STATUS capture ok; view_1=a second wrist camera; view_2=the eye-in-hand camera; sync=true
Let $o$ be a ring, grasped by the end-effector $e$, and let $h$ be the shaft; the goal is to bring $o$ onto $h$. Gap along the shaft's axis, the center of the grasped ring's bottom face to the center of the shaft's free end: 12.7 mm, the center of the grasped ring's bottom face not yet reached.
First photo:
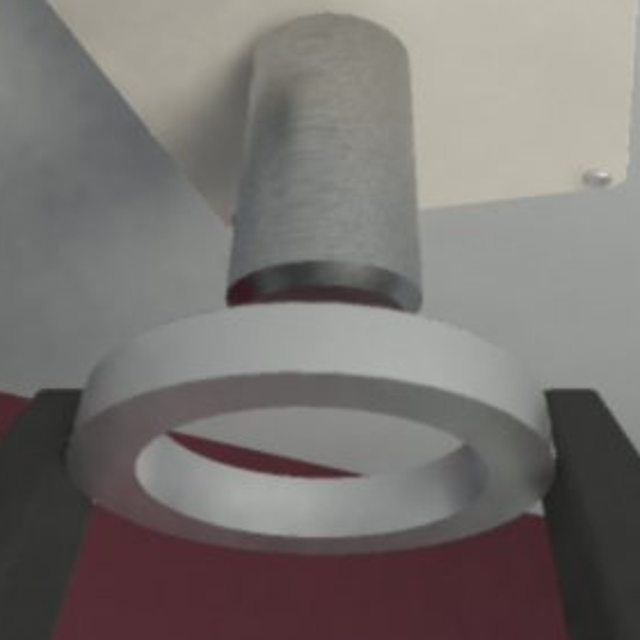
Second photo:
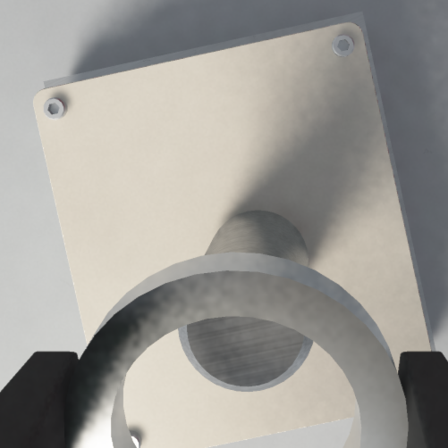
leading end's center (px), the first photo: (317, 418)
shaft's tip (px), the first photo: (324, 319)
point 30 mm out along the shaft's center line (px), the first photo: (314, 629)
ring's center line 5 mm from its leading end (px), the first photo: (314, 469)
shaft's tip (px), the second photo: (245, 328)
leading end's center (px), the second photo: (239, 402)
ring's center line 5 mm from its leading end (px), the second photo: (236, 426)
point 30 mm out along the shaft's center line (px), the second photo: (225, 435)
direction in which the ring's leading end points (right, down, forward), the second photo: [0.00, -0.15, 0.99]
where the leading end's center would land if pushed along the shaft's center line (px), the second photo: (245, 361)
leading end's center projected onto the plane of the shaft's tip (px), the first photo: (321, 300)
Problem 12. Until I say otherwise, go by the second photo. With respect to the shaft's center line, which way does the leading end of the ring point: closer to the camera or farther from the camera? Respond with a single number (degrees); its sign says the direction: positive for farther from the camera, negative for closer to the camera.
-8
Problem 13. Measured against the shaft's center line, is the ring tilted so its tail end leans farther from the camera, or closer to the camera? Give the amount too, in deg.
farther, 8°
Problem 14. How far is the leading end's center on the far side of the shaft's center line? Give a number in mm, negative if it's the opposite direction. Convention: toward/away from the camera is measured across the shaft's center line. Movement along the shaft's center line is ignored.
5.6
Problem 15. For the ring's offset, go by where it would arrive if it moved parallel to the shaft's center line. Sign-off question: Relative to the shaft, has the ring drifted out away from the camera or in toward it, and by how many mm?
Out away from the camera, 5.6 mm
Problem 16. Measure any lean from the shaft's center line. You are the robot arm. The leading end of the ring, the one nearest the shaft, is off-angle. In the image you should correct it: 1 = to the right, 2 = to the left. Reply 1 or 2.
1
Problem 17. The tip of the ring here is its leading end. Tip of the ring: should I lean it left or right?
Right.
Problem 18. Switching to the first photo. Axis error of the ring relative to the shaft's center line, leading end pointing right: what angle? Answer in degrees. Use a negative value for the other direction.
1
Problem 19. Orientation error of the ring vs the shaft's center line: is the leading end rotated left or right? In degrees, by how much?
right, 1°
